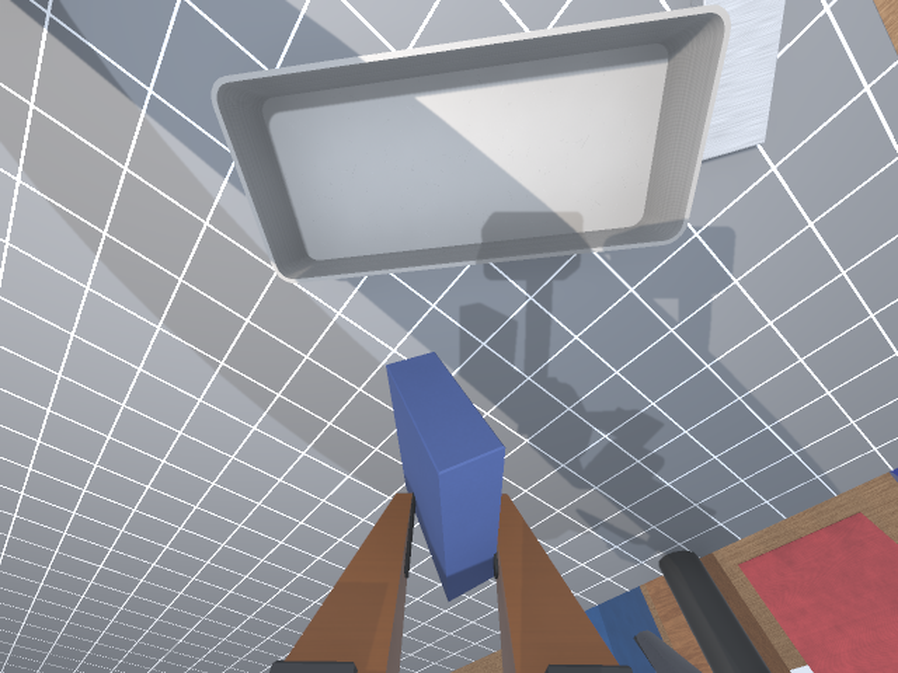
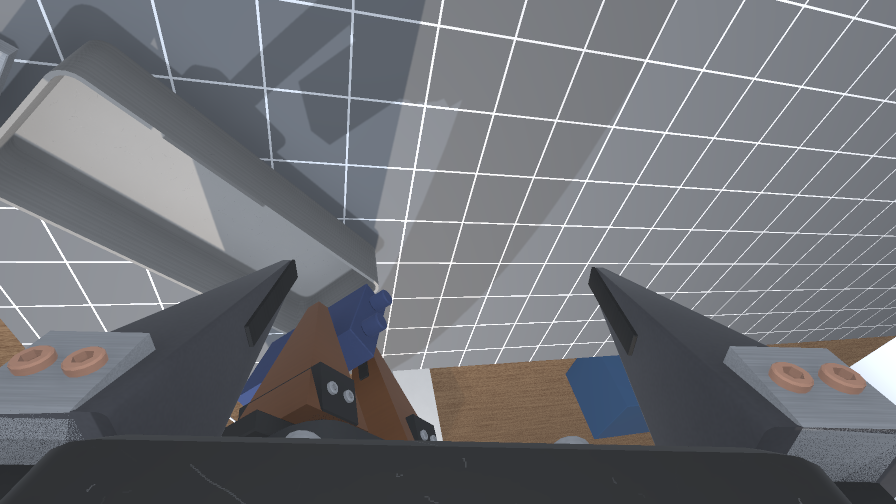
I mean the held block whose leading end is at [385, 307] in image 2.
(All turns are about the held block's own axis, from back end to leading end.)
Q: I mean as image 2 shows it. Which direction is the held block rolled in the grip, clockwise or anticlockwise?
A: Clockwise
